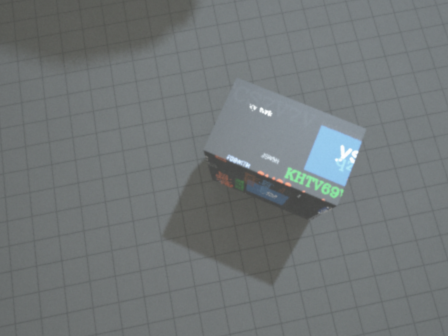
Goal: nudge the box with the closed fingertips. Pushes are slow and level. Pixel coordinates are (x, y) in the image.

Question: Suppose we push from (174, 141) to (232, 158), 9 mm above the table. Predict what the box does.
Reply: It slides along with almost no turn.
